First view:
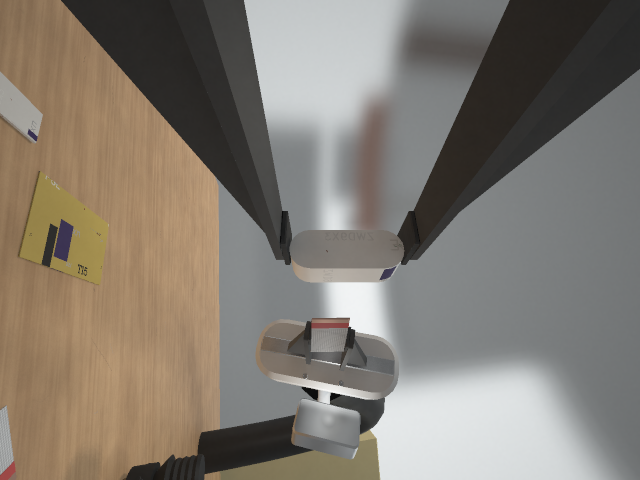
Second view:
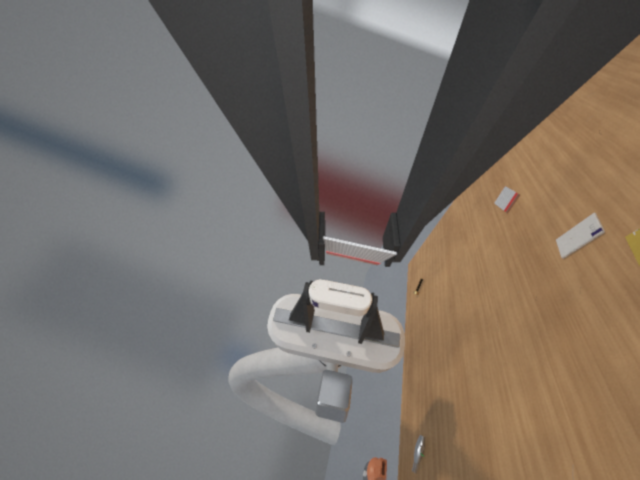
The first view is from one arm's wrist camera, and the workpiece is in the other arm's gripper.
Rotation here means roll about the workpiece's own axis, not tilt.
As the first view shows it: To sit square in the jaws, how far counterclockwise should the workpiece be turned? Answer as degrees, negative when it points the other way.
-12
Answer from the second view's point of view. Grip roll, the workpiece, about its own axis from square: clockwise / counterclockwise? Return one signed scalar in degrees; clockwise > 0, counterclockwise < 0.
+12
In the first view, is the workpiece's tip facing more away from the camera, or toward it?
Toward
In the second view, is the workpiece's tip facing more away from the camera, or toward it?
Away
